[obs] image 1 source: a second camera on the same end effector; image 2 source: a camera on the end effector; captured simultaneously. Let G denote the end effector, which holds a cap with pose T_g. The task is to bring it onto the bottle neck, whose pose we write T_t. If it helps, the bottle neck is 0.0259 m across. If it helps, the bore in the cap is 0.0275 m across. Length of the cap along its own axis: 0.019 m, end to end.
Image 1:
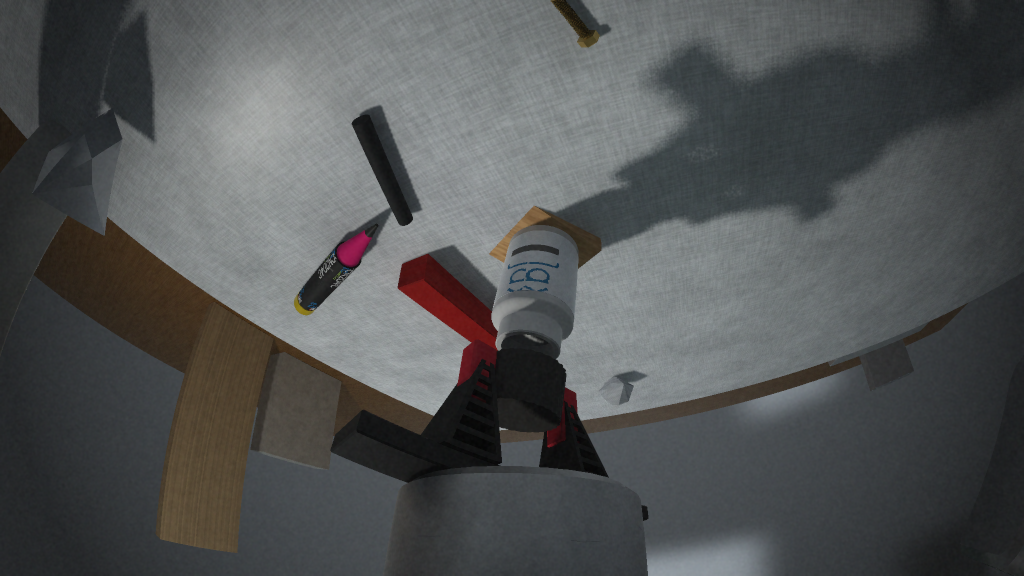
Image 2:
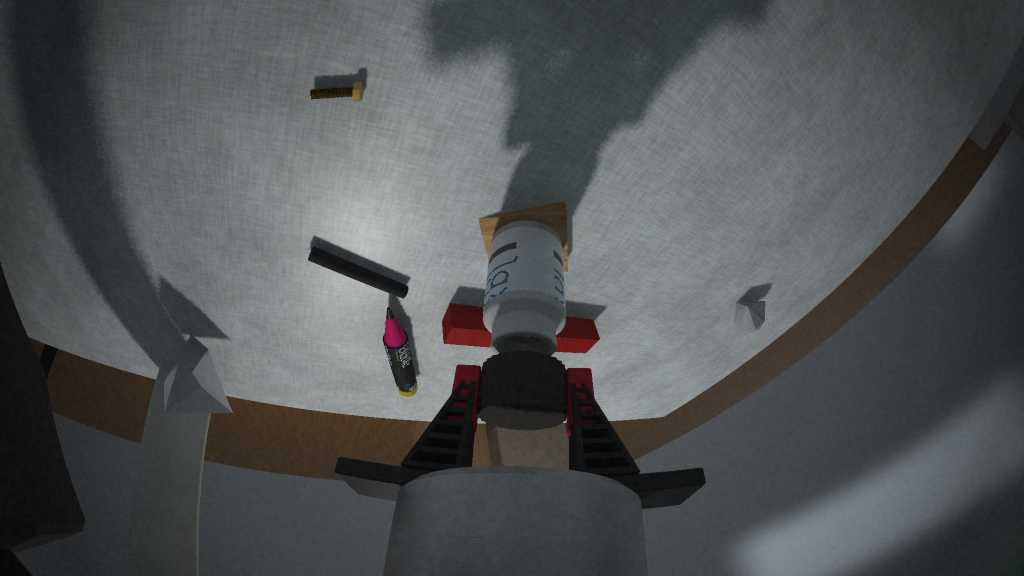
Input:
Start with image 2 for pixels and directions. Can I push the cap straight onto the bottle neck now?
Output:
Yes. It's lined up and straight, so push it straight on.
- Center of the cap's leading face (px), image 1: [524, 370]
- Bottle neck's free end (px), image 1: [527, 349]
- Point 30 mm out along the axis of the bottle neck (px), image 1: [515, 420]
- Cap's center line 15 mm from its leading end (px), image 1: [518, 406]
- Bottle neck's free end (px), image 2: [523, 349]
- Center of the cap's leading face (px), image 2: [524, 370]
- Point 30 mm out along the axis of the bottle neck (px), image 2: [521, 421]
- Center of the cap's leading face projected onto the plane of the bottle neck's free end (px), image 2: [524, 349]
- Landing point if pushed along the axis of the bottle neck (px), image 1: [528, 350]
